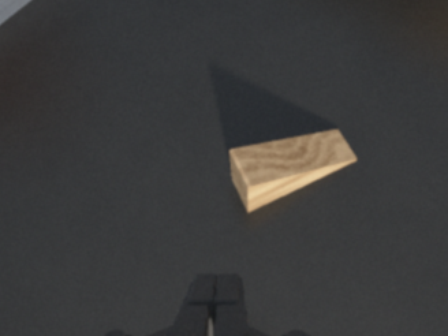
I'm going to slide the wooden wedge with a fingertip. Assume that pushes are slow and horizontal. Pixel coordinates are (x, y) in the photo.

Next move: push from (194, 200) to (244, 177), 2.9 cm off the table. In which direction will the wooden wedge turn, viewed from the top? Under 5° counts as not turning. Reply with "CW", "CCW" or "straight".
straight
